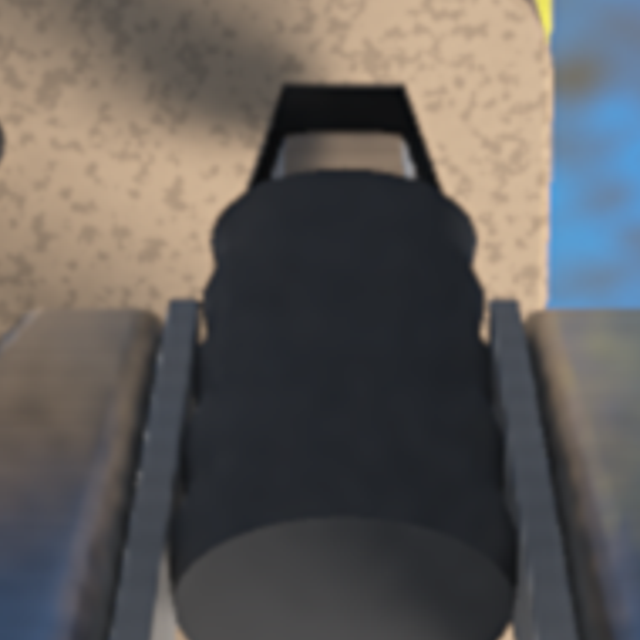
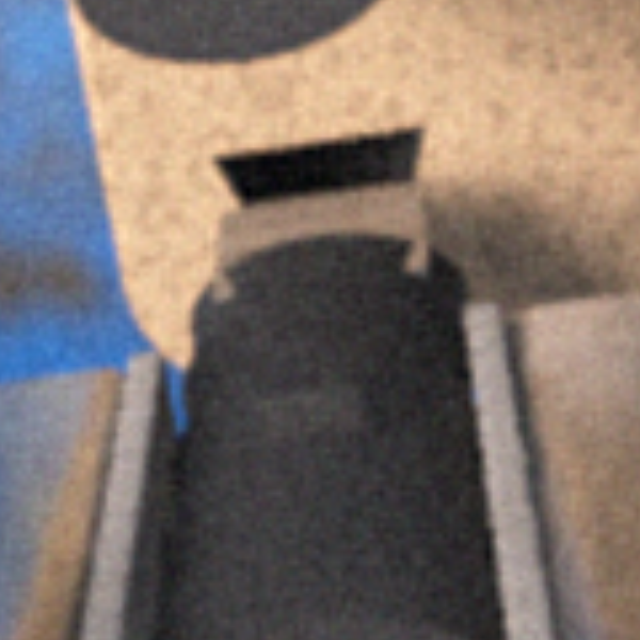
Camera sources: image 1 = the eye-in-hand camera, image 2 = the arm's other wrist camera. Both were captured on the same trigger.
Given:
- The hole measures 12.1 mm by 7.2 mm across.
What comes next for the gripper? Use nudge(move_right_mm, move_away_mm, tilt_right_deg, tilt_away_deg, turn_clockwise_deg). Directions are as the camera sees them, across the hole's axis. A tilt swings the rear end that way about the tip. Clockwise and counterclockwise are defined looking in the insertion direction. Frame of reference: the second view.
nudge(0.0, 0.0, 0, 0, 0)
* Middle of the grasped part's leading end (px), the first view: x=343, y=166
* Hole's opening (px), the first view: x=343, y=141
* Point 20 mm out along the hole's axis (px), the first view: x=343, y=294
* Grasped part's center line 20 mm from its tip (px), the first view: x=343, y=329
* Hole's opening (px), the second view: x=328, y=200
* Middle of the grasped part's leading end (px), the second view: x=328, y=228
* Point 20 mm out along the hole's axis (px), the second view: x=329, y=369
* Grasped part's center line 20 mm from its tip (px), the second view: x=329, y=408
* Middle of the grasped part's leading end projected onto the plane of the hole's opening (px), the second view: x=328, y=200
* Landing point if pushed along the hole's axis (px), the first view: x=343, y=141
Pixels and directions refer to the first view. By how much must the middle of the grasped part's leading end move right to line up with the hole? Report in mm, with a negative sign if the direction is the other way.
0.0
